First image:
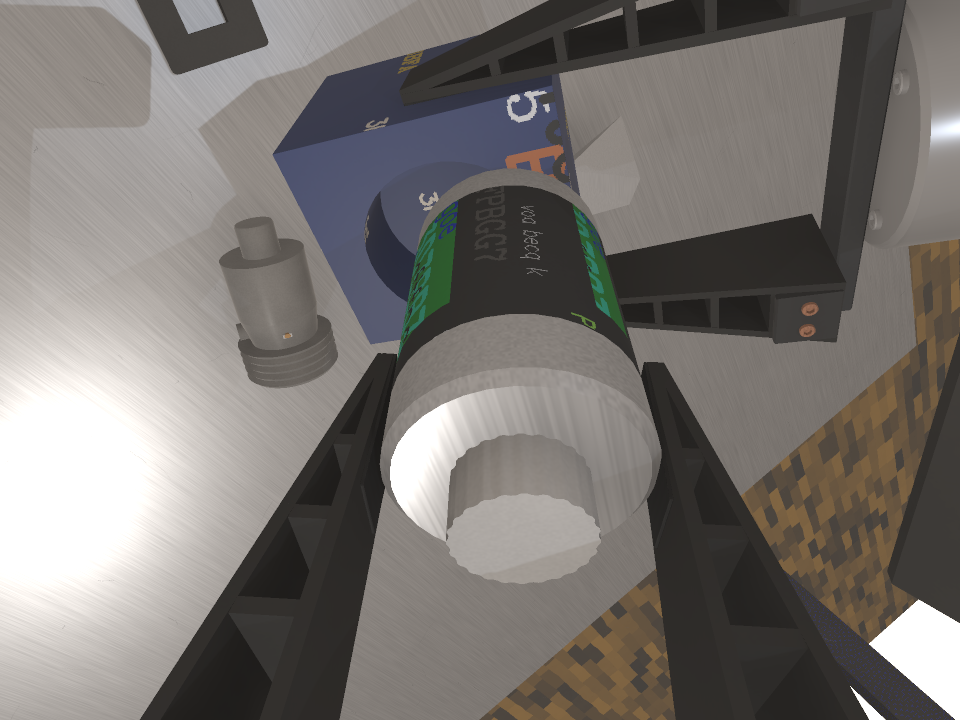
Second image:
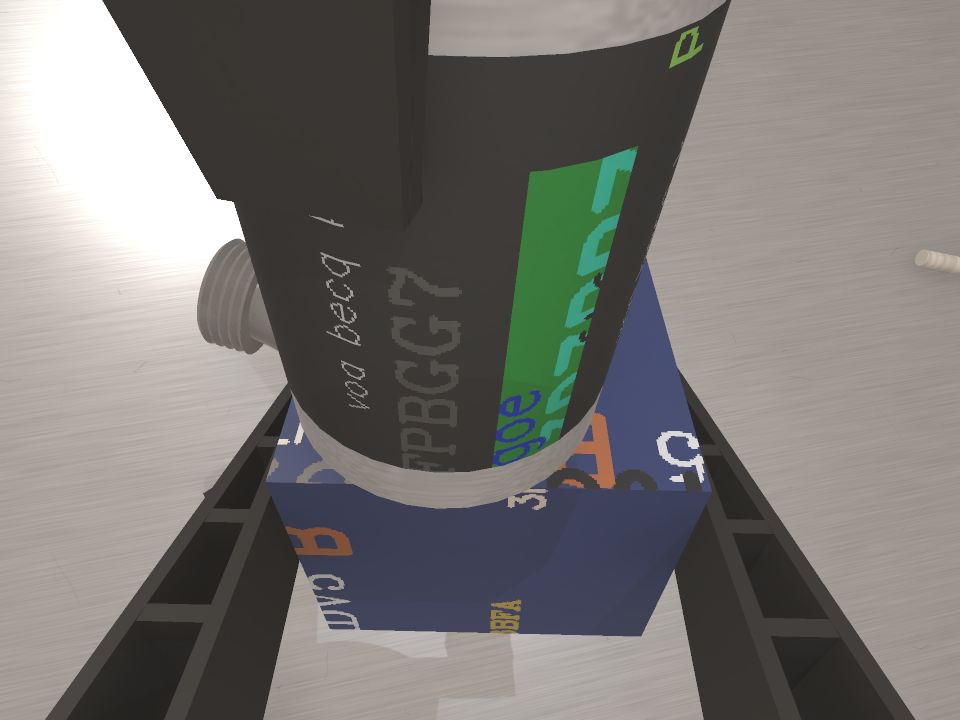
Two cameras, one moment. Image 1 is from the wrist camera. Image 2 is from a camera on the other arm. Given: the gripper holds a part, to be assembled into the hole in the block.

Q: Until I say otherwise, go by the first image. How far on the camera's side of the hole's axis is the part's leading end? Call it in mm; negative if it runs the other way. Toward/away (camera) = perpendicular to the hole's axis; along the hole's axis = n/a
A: 1.9
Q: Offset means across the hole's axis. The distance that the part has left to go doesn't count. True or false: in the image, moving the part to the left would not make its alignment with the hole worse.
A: True
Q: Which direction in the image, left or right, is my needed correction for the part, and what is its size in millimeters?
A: Left, 15.0 mm
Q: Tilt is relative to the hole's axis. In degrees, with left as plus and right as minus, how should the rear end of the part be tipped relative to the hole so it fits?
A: +3°
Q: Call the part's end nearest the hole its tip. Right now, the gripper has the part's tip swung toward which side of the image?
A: Left
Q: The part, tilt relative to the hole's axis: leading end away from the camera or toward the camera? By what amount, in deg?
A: 4° away
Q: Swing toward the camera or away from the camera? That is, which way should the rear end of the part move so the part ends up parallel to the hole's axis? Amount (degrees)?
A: 4° away
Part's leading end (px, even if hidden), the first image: (508, 252)
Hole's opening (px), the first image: (454, 247)
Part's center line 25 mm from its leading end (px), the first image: (511, 304)
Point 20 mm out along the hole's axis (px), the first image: (446, 290)
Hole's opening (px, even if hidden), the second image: (471, 330)
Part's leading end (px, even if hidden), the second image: (447, 379)
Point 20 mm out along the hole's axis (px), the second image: (470, 239)
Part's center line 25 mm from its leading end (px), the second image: (449, 265)
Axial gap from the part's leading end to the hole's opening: 2.2 mm
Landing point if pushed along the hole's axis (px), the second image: (447, 388)
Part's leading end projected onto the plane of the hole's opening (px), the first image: (508, 248)
